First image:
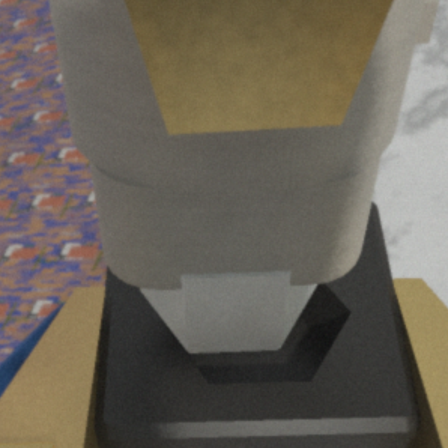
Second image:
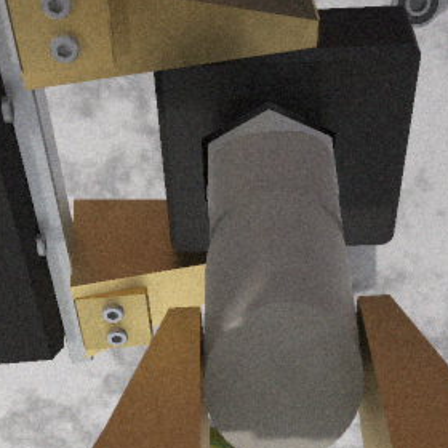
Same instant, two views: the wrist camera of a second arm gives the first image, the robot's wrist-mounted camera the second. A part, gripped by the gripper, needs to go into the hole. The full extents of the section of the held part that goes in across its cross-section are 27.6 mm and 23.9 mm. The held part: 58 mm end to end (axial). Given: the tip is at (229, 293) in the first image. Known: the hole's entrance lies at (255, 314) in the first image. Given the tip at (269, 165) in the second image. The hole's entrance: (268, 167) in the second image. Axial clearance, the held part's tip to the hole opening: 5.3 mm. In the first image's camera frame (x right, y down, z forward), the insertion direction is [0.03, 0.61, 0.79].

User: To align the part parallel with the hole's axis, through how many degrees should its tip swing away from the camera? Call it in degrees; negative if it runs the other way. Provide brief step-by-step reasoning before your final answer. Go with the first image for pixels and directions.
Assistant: Tip at (229, 293)
30 mm back along its center line: (233, 142)
If it were straight, that would be at (228, 139)
The difference has a component of 2.2 px nearer to the camera
At about 4.97 px/mm, that's 2.2 / 4.97 = 0.4 mm
Its rear end leans asin(0.4 / 30) = 1° that way, so its tip points further from the camera
Final answer: -1
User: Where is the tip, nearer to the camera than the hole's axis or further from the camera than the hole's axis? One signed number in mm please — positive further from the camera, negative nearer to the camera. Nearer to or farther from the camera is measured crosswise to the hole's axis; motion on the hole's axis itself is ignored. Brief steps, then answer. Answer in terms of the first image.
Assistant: The first image: tip at (229, 293), hole at (255, 314)
The second image: tip at (269, 165), hole at (268, 167)
Let g be the gap along the axis, d the offset away from the first image's camera, and s the offset to the right in the first image
s ≈ -4.3 mm
In the first image it looks 3.2 mm out along the axis: 0.64 g + 0.77 d + 0.02 s = 3.2
In the second image it looks 0.4 mm across the axis (right is positive): 0.99 d - 0.13 s = 0.4
Solving: g = 5.3 mm, d = -0.2 mm
Final answer: -0.2
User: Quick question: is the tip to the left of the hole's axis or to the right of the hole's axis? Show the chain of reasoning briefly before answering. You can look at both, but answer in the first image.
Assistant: Tip at (229, 293), hole at (255, 314)
Gap along the axis ≈ 5.3 mm
Pushed straight in, it lands at (229, 315)
Its miss has a component of 26.4 px to the left
Scale that way ≈ 6.14 px/mm
Offset = 26.4 / 6.14 = 4.3 mm
Final answer: left
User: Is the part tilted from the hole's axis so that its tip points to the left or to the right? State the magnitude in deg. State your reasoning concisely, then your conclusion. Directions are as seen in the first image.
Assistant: Tip at (229, 293)
30 mm back along its center line: (233, 142)
If it were straight, that would be at (228, 139)
The difference has a component of 5.3 px to the right
At about 7.77 px/mm, that's 5.3 / 7.77 = 0.7 mm
Its rear end leans asin(0.7 / 30) = 1° that way, so its tip points to the left
Final answer: 1 deg left
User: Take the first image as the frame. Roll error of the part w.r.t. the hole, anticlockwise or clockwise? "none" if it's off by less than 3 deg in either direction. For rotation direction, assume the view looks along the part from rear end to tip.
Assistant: none
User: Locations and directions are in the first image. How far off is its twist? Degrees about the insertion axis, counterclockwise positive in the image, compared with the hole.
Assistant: +2
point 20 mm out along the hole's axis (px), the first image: (258, 225)
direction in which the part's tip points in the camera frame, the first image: [0.00, 0.59, 0.80]
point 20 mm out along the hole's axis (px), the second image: (273, 230)
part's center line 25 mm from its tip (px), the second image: (275, 251)
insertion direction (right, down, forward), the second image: [-0.01, -0.76, 0.65]
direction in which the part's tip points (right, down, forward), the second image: [0.01, -0.78, 0.63]
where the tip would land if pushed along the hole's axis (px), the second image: (268, 150)
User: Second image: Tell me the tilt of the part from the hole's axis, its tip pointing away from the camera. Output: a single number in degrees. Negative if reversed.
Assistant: -1
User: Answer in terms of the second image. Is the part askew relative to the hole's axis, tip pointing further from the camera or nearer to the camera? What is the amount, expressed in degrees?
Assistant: 1 deg nearer
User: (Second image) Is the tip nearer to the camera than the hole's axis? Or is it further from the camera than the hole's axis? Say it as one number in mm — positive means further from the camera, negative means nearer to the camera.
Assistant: -4.3
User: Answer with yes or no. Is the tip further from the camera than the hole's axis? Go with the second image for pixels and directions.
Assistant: no
